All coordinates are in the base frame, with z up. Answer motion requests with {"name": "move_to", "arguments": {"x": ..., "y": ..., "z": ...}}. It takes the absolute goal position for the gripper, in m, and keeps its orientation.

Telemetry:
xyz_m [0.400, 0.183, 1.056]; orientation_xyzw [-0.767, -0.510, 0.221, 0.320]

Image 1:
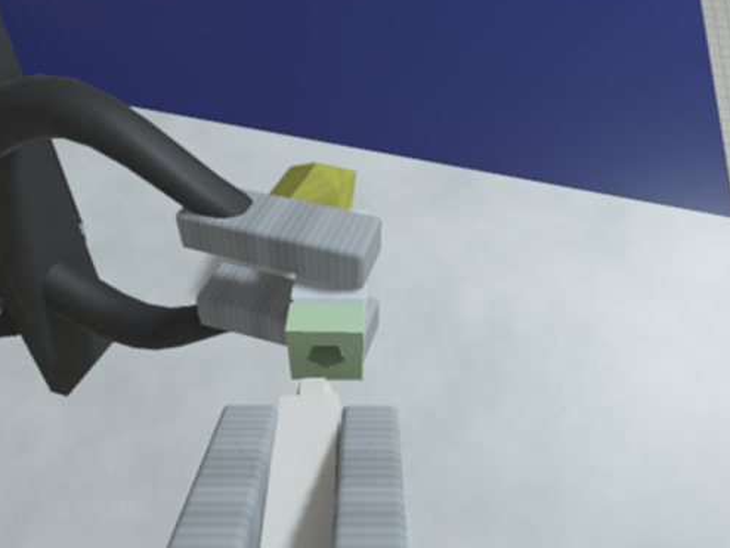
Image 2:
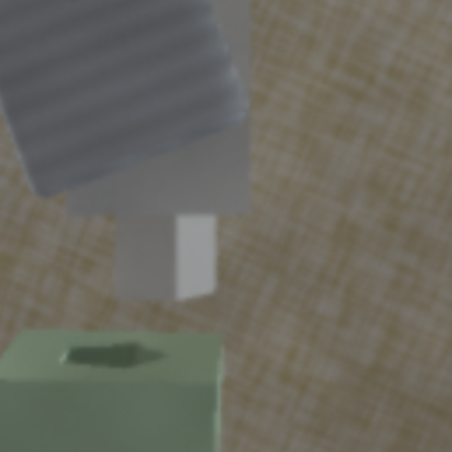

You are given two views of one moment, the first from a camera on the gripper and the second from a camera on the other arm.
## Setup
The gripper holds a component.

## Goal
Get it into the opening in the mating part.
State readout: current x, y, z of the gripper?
[0.400, 0.183, 1.056]
